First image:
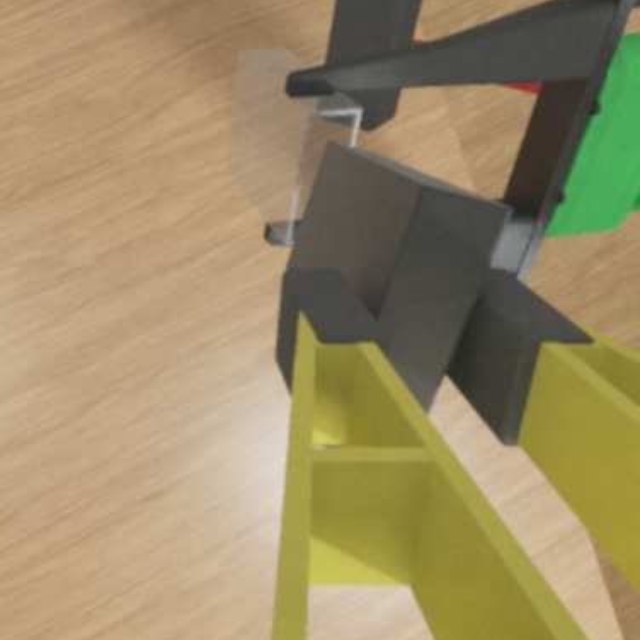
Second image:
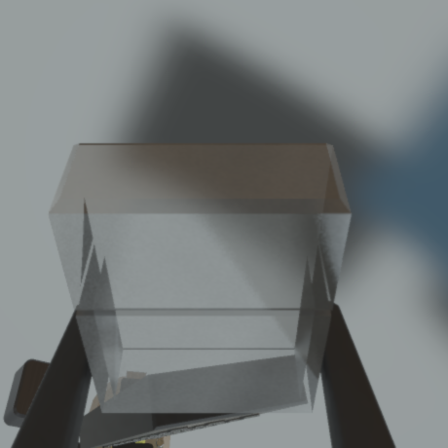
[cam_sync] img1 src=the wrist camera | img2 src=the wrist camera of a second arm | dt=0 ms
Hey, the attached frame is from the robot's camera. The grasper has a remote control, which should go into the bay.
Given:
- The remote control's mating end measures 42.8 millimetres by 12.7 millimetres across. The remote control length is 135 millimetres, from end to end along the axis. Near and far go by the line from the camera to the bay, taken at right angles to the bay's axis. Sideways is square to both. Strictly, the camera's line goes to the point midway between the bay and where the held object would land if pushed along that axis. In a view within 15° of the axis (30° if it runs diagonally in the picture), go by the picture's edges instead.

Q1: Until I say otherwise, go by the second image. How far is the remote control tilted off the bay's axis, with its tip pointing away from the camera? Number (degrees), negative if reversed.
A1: -22
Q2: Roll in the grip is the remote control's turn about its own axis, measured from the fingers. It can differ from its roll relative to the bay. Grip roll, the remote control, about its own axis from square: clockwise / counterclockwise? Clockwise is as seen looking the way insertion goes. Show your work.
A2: Across its tip, its midline runs from (228, 366) to (235, 413)
Square in the fingers, that would run from (233, 366) to (230, 413)
So it's rolled about 15° clockwise
=> clockwise
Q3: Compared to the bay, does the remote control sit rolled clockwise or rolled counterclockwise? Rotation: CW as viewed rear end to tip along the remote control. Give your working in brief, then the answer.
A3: Across its tip, its midline runs from (228, 366) to (235, 413)
Matched to the bay, that would run from (233, 366) to (230, 413)
So it's rolled about 14° clockwise
=> clockwise
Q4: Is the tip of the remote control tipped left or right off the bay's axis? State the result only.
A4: right
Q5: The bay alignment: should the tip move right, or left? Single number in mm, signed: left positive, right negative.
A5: +6.0
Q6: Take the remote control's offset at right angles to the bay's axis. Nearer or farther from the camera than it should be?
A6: farther
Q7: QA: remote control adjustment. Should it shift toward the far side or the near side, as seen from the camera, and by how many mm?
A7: Near side, 1.6 mm
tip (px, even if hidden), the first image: (325, 209)
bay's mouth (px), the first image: (321, 180)
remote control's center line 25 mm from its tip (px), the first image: (333, 221)
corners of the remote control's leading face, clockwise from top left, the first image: (329, 142), (364, 151), (321, 274), (288, 265)
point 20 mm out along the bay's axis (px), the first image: (349, 209)
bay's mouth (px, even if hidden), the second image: (208, 376)
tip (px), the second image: (232, 389)
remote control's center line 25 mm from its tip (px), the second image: (201, 399)
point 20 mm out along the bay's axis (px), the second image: (209, 417)
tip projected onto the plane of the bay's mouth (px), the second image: (232, 370)
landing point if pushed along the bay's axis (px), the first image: (313, 197)
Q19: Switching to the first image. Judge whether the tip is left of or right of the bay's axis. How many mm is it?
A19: 5.4 mm left
